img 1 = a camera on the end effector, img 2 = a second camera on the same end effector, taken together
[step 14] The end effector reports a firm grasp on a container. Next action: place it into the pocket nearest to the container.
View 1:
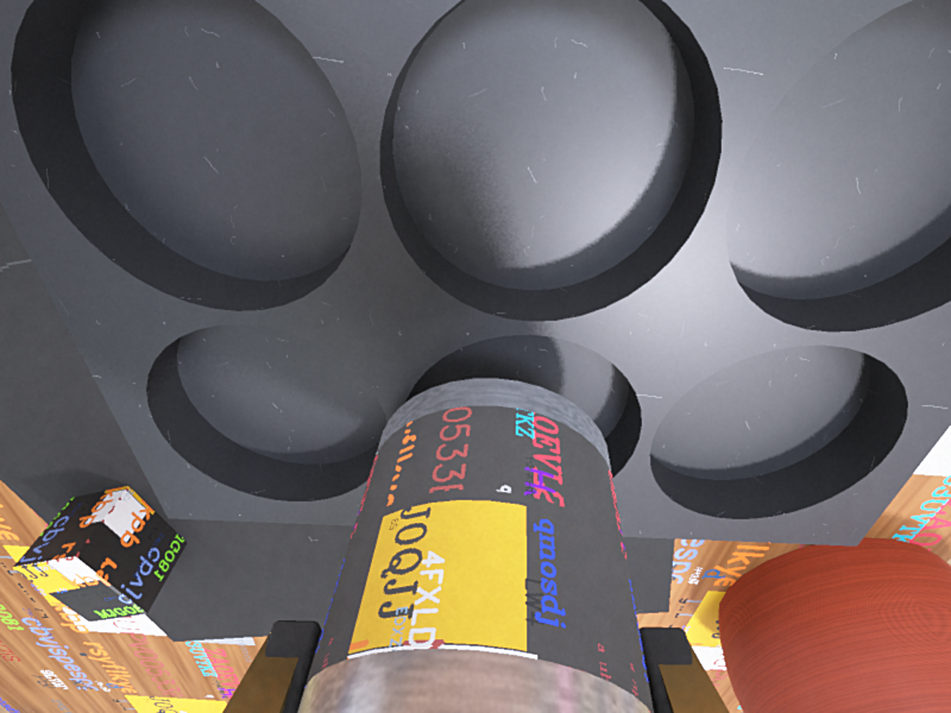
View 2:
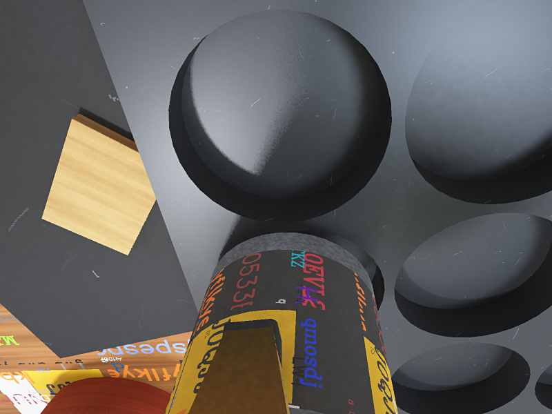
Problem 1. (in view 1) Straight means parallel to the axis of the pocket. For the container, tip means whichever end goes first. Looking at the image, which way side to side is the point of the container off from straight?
Right
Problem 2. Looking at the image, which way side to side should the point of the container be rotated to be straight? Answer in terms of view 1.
Left
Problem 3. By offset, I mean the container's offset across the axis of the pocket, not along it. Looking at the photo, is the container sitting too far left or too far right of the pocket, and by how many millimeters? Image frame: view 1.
Too far left, 7.1 mm
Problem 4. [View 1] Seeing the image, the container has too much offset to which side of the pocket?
The left
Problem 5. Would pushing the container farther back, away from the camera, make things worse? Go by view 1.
Yes
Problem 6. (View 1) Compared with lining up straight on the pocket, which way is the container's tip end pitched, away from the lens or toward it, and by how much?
Toward the lens, 2°
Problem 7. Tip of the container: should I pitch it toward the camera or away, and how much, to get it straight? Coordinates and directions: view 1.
Away, 2°
